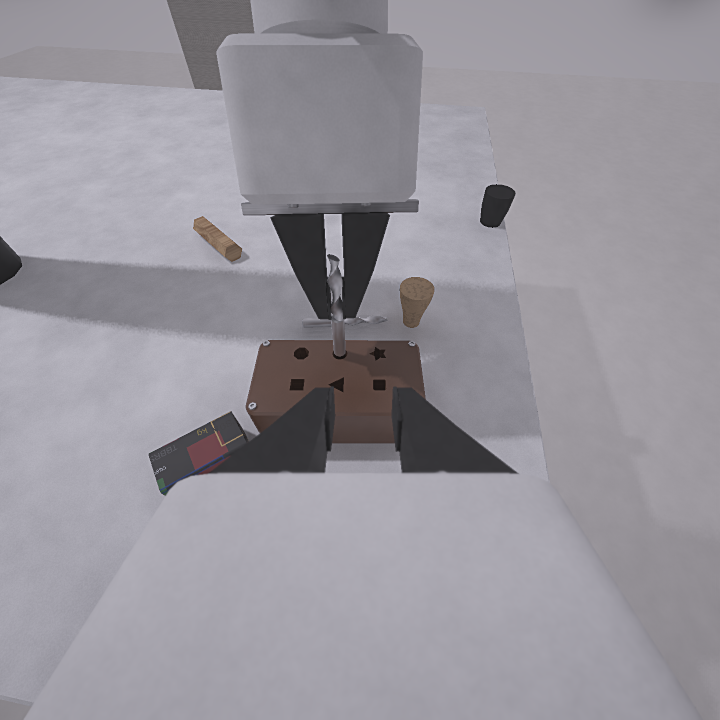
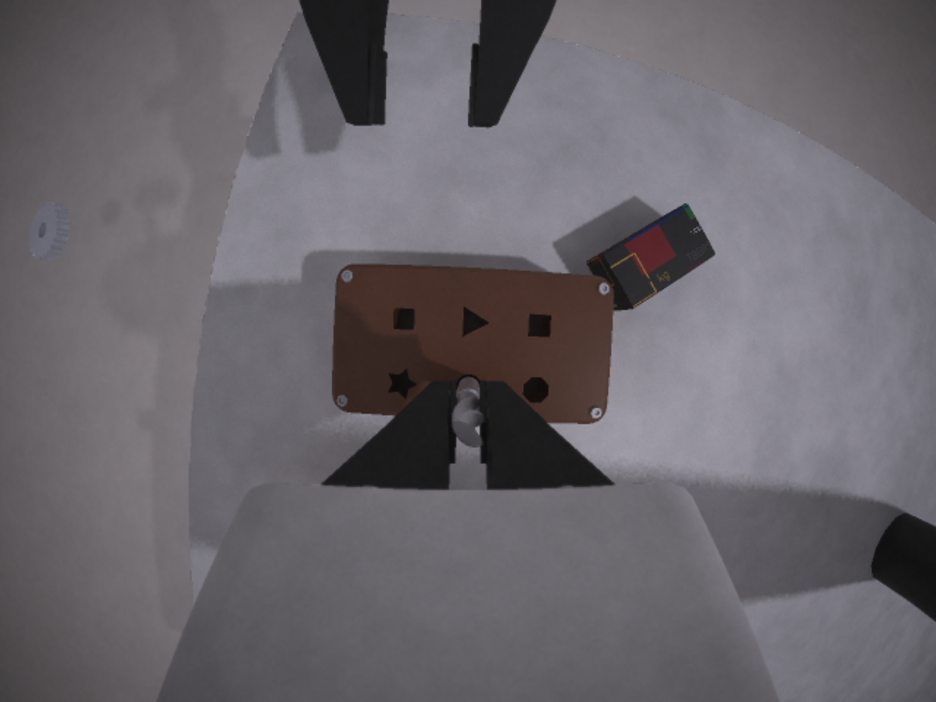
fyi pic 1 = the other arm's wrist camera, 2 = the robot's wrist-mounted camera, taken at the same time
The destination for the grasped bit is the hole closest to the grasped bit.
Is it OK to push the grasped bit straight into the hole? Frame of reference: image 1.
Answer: Yes. It's lined up and straight, so guide it straight in.
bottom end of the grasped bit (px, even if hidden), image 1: (339, 352)
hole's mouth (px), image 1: (339, 353)
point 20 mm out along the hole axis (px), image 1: (338, 335)
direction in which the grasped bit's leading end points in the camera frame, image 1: [-0.01, 0.59, 0.81]
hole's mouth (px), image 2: (468, 387)
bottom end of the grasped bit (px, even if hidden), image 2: (468, 387)
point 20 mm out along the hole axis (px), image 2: (468, 394)
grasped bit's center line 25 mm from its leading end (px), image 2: (468, 396)
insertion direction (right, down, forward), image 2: [0.00, -0.05, 1.00]
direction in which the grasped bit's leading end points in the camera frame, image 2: [0.01, -0.05, 1.00]
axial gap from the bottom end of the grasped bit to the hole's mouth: 1.7 mm
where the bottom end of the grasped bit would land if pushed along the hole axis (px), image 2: (468, 386)
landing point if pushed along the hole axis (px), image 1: (339, 353)
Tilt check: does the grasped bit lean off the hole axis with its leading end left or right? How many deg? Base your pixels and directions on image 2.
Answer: 0.3° right
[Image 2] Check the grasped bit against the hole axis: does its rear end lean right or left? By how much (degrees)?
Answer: 0.3° left
